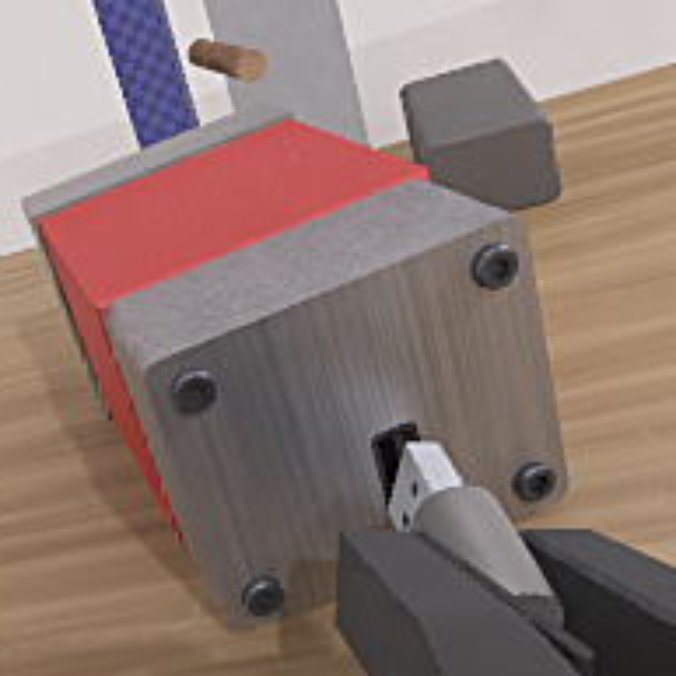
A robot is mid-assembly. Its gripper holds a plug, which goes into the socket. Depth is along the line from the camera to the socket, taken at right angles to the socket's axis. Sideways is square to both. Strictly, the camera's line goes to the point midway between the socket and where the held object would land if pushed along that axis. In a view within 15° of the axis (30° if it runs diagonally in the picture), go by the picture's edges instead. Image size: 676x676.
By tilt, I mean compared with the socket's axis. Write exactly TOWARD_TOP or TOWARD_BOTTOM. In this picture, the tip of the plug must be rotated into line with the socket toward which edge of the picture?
TOWARD_BOTTOM
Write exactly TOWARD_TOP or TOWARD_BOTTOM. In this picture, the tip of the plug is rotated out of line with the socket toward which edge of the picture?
TOWARD_TOP
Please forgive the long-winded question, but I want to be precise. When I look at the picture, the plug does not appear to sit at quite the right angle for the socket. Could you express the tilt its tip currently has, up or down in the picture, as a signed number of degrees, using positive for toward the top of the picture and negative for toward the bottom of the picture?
+13°
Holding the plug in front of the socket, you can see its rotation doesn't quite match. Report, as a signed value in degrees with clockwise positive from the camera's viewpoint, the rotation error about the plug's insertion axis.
+20 degrees
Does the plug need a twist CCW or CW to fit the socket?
It needs a 20° twist CCW.
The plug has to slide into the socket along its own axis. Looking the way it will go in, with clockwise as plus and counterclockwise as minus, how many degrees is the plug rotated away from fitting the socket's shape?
+20°
